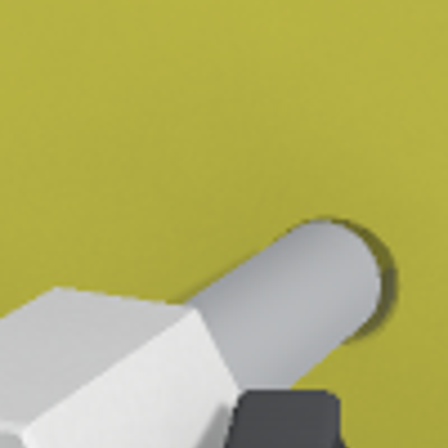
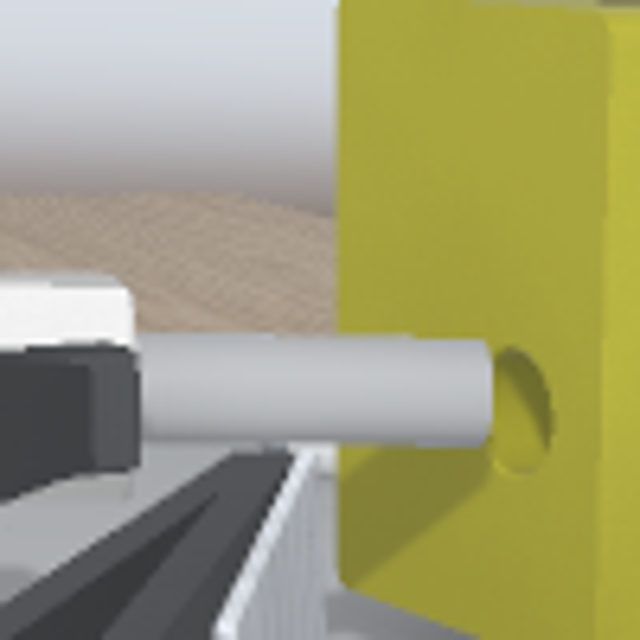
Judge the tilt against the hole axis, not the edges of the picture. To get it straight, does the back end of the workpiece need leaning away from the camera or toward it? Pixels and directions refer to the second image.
Toward the camera
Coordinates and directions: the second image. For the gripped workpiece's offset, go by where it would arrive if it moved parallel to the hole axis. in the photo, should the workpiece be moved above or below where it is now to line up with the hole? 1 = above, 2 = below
2
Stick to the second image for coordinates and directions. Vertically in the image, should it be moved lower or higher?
Lower
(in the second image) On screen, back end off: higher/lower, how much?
Higher, 6.1°
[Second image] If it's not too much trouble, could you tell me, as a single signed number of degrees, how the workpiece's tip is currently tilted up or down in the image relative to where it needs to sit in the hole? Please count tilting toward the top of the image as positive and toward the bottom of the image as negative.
-6.1°
